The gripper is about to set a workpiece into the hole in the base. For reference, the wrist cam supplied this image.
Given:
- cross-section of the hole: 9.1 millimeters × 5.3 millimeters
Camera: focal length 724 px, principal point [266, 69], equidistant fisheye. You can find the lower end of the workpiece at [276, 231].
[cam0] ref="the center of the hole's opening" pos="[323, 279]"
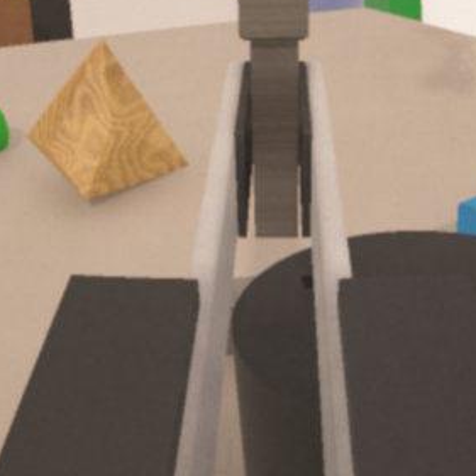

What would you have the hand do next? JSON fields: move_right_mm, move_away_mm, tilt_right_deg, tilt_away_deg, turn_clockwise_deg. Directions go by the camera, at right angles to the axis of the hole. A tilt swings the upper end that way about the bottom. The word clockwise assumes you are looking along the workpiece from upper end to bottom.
{"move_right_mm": 9.4, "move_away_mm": -3.2, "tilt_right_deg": -2, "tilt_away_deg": 8, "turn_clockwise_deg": -13}
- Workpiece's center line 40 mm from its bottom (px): [274, 48]
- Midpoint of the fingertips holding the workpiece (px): [275, 106]
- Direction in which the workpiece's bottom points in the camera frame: [0.02, 0.94, 0.35]
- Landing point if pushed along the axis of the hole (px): [278, 273]
